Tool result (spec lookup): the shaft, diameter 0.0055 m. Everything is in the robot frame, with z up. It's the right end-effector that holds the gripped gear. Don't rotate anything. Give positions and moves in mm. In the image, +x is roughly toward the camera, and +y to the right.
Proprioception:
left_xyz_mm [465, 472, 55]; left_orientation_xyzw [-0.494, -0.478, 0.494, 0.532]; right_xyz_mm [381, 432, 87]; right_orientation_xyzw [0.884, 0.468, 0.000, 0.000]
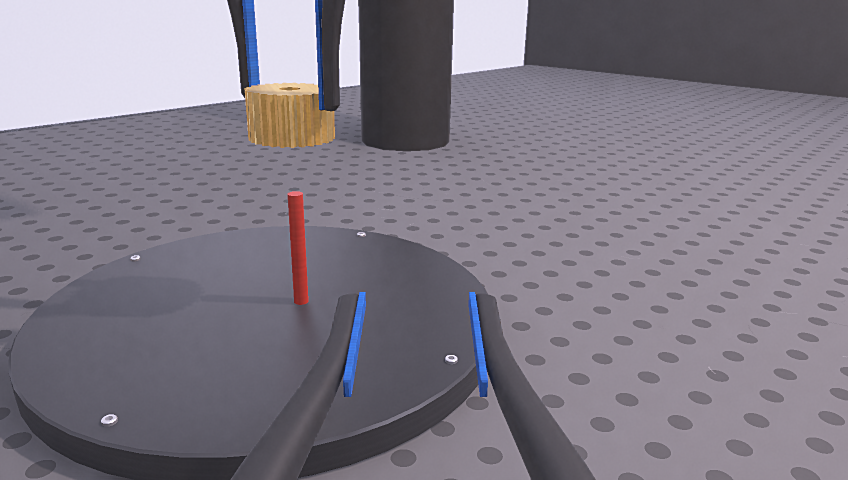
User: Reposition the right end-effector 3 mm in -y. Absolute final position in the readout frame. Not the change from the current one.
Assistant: [381, 429, 87]

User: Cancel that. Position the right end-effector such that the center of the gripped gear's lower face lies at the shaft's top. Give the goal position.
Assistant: [381, 432, 67]
